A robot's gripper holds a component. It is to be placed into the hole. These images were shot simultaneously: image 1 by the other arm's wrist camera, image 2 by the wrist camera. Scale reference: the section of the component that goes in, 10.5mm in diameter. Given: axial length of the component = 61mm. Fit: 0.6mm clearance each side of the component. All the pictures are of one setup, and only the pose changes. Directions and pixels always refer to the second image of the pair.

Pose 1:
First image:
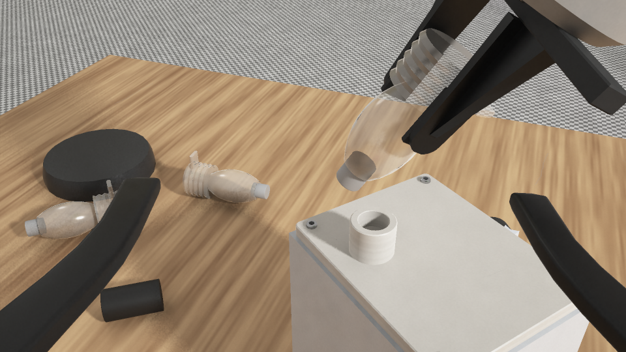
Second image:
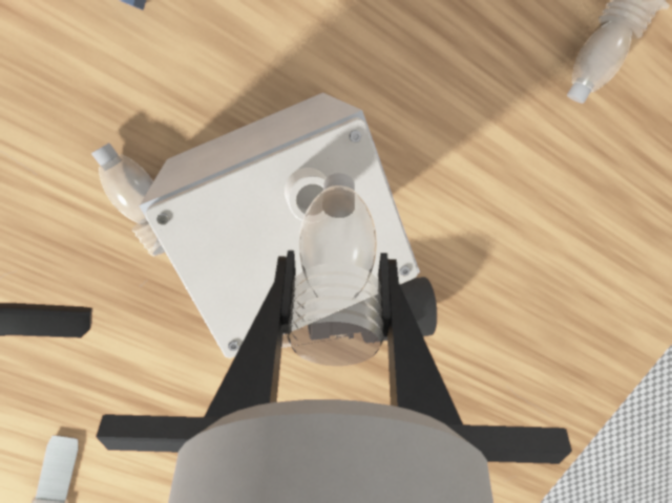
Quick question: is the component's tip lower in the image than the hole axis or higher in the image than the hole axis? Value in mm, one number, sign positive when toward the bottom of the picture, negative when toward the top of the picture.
-8.8
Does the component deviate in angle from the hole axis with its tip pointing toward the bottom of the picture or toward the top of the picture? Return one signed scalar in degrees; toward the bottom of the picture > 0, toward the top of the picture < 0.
-29.6
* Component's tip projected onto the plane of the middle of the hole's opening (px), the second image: (331, 175)
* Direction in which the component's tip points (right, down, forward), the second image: [0.03, -0.77, 0.64]
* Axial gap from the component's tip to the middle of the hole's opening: 14.2 mm

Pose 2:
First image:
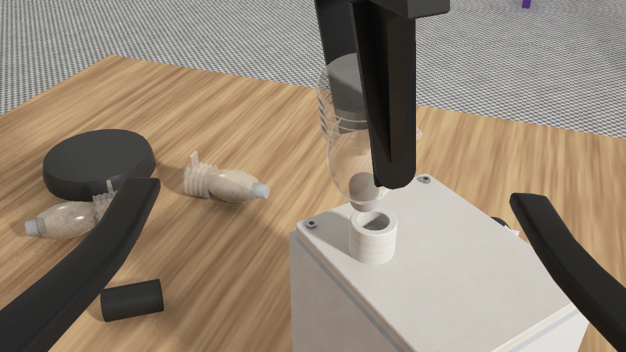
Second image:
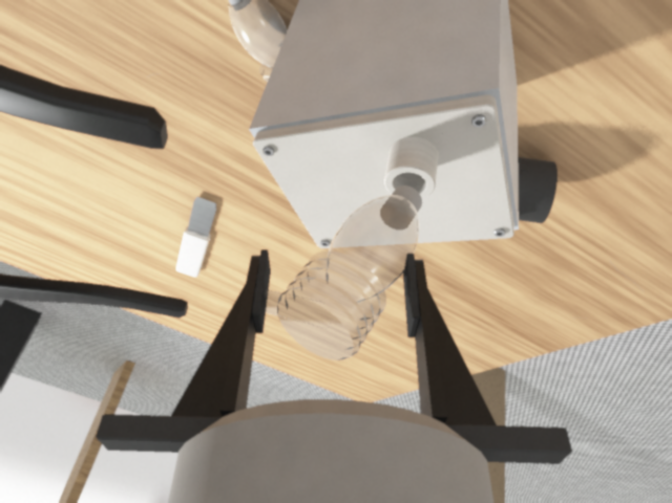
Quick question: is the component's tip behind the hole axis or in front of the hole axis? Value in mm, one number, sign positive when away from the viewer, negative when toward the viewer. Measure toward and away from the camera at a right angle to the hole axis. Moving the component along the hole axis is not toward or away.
-4.0
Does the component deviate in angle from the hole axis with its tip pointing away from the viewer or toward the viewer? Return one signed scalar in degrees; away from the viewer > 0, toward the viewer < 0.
10.4
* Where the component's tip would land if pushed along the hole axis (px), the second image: (411, 176)
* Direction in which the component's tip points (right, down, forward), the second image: [0.49, -0.62, 0.60]
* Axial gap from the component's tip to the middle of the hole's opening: 9.6 mm

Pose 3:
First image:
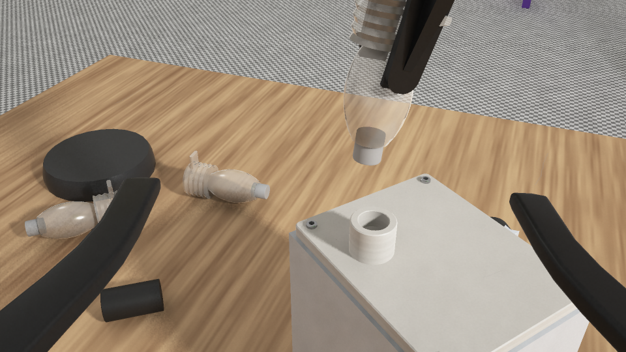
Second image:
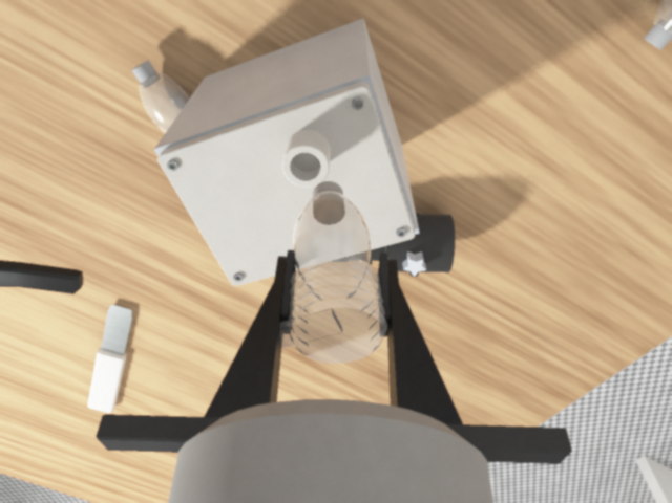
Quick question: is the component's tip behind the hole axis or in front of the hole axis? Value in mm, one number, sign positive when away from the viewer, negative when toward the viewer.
-2.2
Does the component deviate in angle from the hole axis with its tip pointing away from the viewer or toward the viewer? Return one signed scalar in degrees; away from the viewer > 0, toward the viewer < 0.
-7.0
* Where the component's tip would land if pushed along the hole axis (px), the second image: (329, 164)
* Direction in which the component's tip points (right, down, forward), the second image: [-0.05, -0.68, 0.73]
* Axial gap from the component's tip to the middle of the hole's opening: 21.7 mm

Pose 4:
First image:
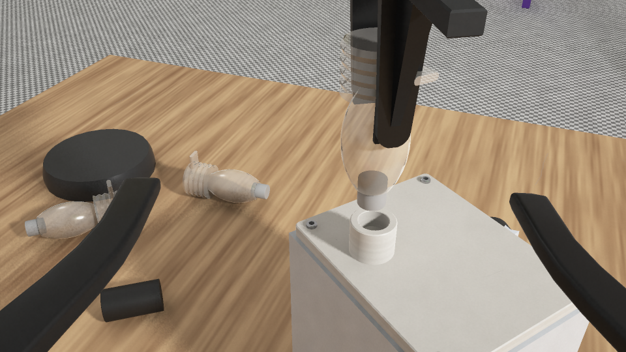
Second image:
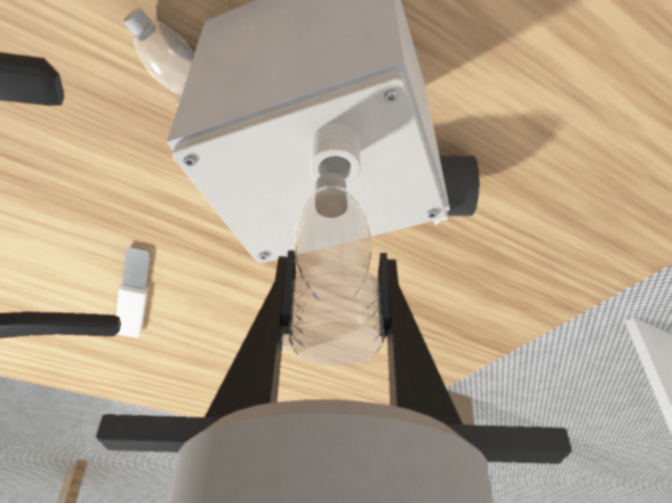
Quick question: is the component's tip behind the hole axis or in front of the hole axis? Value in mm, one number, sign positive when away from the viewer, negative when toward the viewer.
-1.9
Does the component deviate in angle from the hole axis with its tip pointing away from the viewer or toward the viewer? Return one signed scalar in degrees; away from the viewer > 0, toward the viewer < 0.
-0.1
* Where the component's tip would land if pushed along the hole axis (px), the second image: (330, 165)
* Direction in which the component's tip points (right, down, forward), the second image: [-0.03, -0.77, 0.64]
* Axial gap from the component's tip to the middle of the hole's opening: 9.6 mm

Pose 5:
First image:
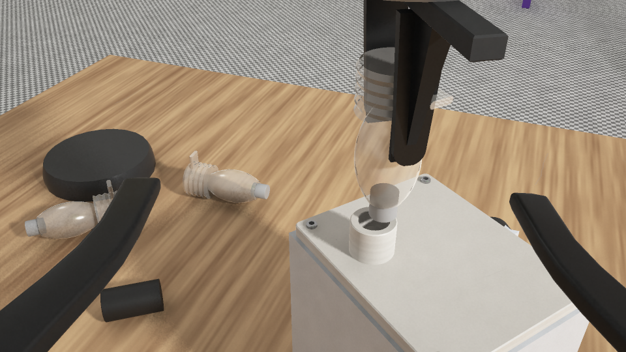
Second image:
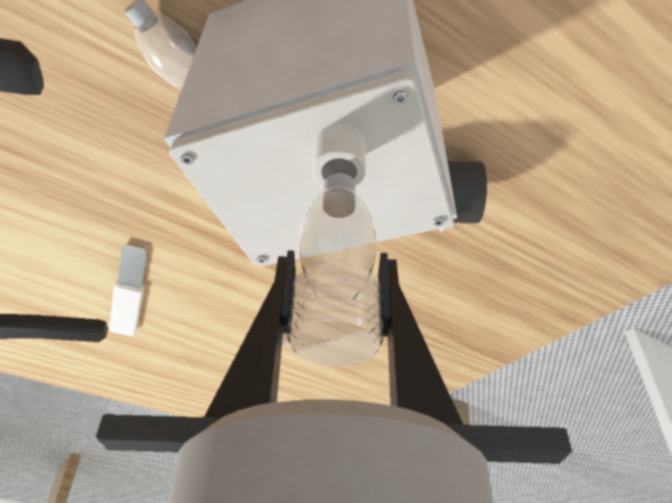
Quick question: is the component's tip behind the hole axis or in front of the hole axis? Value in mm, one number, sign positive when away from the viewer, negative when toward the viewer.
3.5
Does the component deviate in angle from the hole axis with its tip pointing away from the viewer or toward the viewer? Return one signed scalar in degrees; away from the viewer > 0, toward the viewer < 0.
0.0
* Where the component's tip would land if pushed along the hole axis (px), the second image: (339, 179)
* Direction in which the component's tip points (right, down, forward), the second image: [0.03, -0.77, 0.64]
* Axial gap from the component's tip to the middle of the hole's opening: 2.1 mm

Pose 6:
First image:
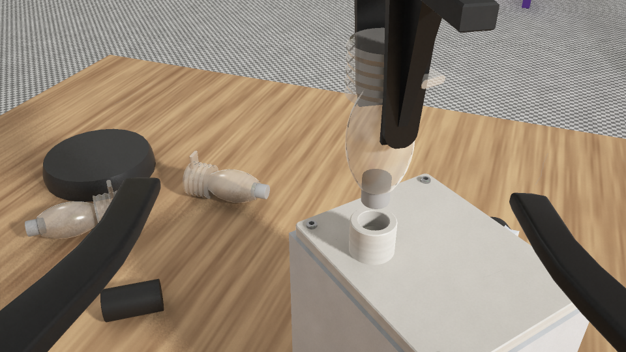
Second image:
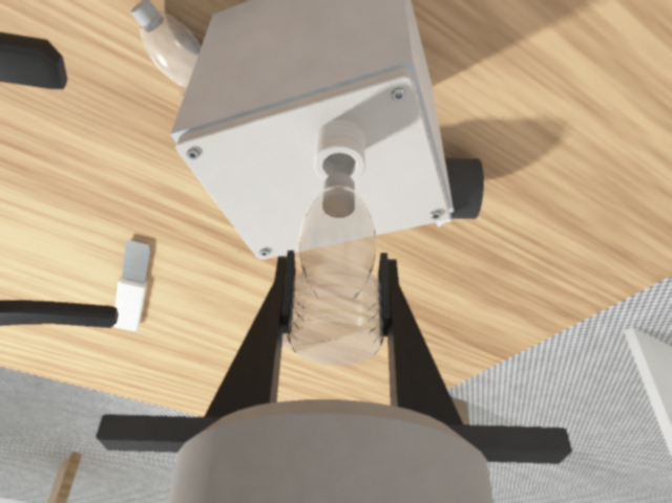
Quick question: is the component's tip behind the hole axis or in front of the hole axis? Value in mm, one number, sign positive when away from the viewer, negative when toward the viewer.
0.0
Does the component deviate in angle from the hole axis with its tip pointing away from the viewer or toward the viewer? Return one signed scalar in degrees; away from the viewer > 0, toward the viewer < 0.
0.0
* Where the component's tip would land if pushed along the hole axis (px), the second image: (339, 166)
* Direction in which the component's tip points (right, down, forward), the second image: [0.03, -0.77, 0.64]
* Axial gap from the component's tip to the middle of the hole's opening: 9.0 mm
